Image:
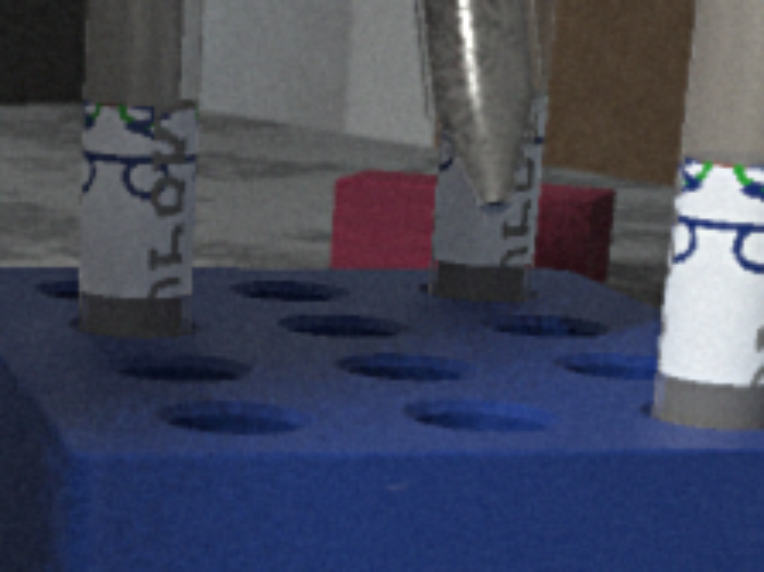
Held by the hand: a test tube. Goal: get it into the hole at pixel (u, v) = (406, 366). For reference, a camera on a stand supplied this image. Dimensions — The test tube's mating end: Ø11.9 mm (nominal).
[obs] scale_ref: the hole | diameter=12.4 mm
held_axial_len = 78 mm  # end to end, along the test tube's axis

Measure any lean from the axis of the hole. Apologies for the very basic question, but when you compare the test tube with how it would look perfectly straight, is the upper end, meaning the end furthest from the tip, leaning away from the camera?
Yes
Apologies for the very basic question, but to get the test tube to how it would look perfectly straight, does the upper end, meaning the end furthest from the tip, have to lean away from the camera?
No
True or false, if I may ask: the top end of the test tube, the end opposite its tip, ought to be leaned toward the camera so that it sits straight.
True
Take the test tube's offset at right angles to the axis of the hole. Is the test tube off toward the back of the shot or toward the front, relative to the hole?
Toward the back
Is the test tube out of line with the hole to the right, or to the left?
right
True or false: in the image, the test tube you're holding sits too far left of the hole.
False
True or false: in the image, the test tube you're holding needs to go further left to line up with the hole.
True
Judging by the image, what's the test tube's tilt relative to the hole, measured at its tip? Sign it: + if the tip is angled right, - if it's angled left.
10°
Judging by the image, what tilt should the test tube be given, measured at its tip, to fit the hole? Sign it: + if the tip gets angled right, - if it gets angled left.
-10°
